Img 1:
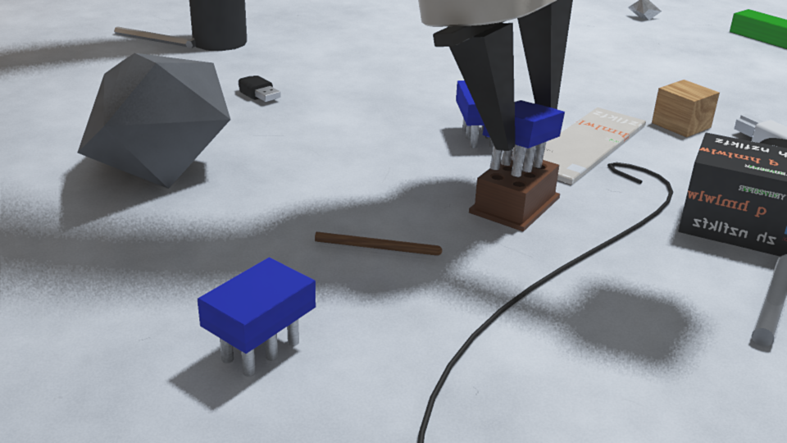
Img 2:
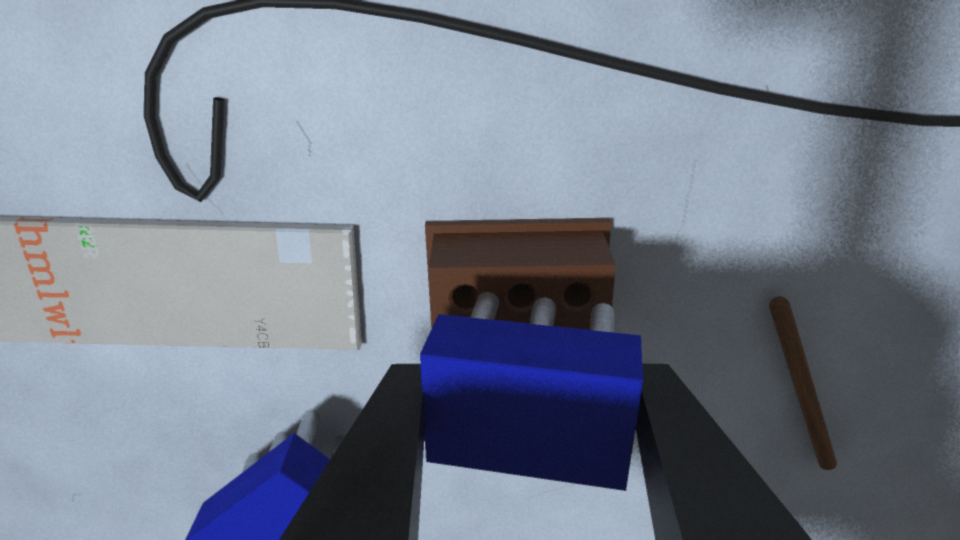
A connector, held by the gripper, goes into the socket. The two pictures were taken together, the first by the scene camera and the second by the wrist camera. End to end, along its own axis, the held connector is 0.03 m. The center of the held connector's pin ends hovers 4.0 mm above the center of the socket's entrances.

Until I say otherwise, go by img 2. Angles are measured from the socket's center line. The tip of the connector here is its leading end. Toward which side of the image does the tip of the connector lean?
Right

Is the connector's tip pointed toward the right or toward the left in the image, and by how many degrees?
Toward the right, 10.9°

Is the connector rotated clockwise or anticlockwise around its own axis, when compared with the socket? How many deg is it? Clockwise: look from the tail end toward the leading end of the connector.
1.1° clockwise

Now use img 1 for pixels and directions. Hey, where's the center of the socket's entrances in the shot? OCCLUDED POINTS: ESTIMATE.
[519, 171]

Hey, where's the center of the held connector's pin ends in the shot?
[515, 167]

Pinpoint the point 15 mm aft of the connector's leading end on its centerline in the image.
[521, 138]

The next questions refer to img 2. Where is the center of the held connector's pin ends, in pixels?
[543, 331]

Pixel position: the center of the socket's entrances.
[521, 321]

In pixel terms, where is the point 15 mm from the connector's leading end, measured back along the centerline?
[535, 374]

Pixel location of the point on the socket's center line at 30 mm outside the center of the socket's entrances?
[530, 412]

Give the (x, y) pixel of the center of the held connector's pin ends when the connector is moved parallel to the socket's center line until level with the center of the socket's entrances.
[541, 320]

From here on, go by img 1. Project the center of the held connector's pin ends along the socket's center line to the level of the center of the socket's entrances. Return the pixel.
[515, 174]
